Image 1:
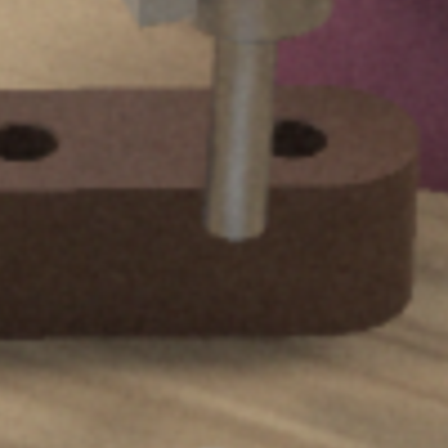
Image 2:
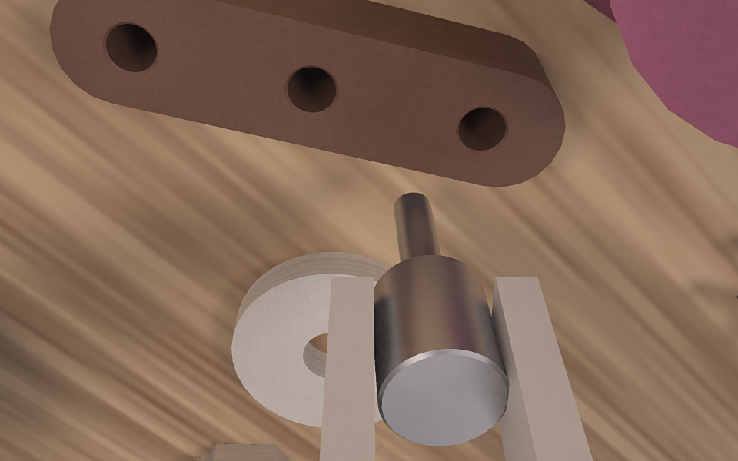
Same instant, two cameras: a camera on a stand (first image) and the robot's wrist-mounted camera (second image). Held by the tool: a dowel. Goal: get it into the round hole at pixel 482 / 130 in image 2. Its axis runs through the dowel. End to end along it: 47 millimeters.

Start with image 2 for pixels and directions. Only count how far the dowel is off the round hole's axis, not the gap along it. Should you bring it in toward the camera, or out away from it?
In toward the camera

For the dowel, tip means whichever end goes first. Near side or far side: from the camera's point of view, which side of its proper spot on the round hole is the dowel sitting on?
Far side

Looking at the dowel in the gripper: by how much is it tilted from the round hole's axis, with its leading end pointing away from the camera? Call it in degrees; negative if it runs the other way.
-1

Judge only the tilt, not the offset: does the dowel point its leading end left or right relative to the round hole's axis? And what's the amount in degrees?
left, 2°
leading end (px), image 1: [233, 221]
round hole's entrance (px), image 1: [290, 136]
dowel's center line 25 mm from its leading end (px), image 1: [247, 14]
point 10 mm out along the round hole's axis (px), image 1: [292, 57]
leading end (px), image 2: [412, 208]
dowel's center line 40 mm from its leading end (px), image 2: [437, 362]
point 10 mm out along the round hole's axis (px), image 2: [489, 158]
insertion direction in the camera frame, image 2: [0.00, -0.54, 0.84]
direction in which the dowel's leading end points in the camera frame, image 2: [-0.04, -0.54, 0.84]
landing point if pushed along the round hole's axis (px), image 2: [412, 207]
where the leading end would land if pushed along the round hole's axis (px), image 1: [233, 224]

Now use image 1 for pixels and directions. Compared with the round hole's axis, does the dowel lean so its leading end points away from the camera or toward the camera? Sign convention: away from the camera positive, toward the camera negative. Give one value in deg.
-1

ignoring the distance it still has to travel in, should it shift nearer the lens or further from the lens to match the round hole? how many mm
further from the lens, 17.8 mm

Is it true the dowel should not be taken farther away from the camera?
No
